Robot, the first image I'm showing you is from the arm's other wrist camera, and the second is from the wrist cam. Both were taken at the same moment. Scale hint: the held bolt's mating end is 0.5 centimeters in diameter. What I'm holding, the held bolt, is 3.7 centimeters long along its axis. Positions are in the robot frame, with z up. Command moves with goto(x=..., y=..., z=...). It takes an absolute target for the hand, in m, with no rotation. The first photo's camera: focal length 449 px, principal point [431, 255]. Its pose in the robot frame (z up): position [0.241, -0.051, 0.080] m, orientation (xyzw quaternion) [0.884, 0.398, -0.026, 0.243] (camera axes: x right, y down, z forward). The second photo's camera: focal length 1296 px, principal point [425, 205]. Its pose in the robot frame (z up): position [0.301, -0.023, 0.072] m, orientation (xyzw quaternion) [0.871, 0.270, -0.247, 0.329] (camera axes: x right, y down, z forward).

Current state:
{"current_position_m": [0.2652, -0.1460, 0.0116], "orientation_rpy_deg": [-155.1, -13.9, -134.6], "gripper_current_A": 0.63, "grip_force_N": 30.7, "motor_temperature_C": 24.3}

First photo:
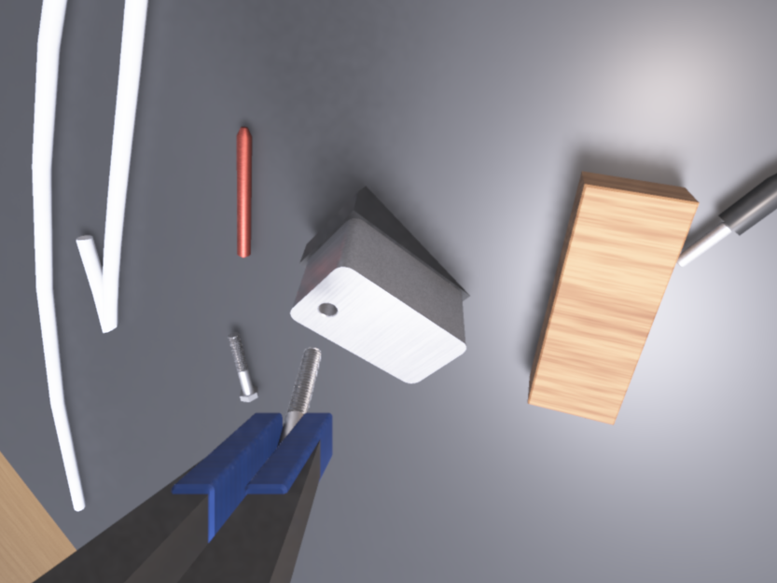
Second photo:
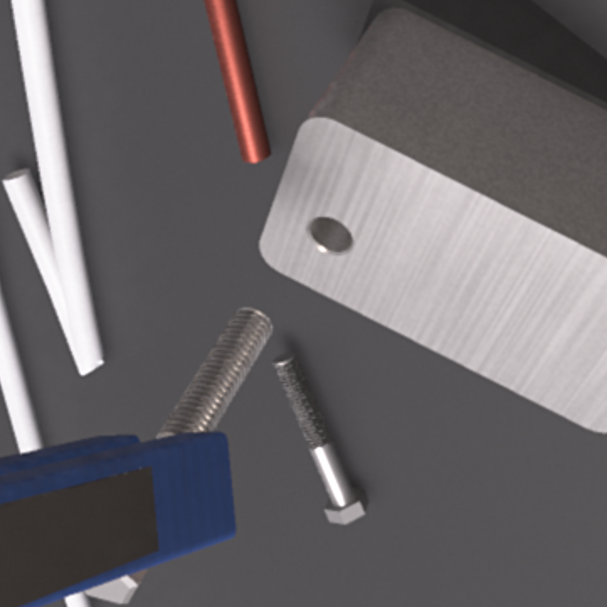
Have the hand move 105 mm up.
goto(x=0.2652, y=-0.1460, z=0.1166)
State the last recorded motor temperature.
24.3 C
